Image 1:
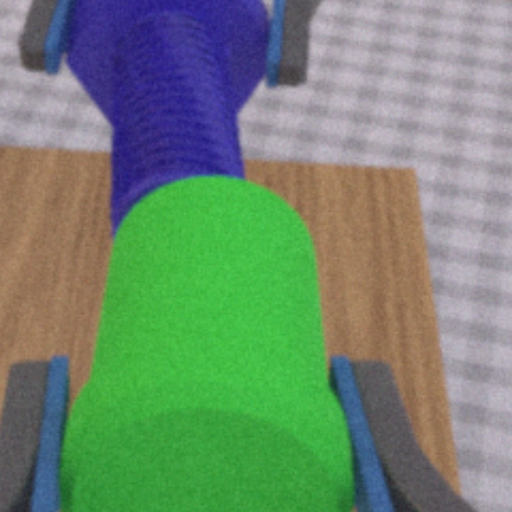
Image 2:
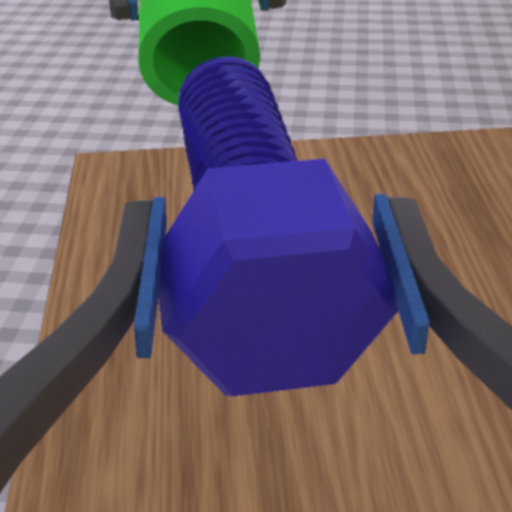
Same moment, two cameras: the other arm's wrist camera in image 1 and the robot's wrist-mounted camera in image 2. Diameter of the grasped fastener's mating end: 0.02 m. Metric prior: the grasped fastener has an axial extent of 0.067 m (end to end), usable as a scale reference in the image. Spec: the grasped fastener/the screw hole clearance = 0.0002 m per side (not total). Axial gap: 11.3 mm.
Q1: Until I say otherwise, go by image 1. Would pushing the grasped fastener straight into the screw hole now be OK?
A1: Not yet. Tilt the grasped fastener's back end 4.5° to the right and 7.3° away from the viewer, pivoting on its tip. Move the grasped fastener 5 mm to the right and 2 mm toward the viewer. Then slide it straight in.
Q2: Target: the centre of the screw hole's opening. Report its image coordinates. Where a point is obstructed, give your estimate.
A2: x=212, y=267
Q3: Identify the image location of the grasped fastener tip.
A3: x=180, y=233
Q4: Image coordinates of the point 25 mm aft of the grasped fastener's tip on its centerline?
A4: x=175, y=134
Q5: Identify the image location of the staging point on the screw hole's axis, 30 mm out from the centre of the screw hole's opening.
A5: x=216, y=163
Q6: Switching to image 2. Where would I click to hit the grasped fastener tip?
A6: x=224, y=97
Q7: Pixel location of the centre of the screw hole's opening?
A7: x=199, y=60
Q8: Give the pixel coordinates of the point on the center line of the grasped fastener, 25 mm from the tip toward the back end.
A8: x=242, y=163
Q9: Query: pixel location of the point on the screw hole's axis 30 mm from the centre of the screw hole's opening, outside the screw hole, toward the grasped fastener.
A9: x=206, y=150
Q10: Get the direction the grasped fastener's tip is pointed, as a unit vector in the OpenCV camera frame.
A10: [-0.15, -0.57, 0.81]
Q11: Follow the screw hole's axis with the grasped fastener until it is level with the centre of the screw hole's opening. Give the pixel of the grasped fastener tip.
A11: x=220, y=65
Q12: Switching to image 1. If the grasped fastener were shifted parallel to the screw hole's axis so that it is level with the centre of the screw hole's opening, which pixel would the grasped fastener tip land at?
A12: x=177, y=276
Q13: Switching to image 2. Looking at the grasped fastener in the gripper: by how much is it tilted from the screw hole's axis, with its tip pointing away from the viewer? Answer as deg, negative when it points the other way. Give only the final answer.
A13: 7.2
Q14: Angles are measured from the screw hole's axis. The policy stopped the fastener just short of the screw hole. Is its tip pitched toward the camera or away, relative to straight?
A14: Its tip is pitched away from the camera.
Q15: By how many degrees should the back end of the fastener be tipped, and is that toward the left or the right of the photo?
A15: 4.7°, toward the left.
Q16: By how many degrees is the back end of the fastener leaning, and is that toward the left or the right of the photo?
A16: 4.7°, toward the right.
